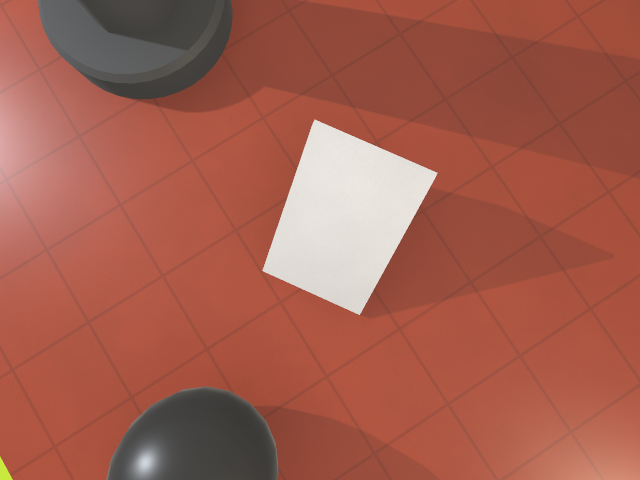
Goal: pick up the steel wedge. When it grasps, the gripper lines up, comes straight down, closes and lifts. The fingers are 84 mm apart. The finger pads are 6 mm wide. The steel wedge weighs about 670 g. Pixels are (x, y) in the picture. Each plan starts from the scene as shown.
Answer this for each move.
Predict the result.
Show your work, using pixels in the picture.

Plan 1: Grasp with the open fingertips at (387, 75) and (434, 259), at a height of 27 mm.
Way in: clear.
The fingers overlap it by 21 mm from their tips.
They meet a corner or a slope.
That's too steep for friction to hold.
Answer: It slips out as the fingers close.

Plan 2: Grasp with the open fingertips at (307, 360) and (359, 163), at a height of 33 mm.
Way in: a finger hits the steel wedge at (370, 149).
Answer: A finger hits the steel wedge on the way in.
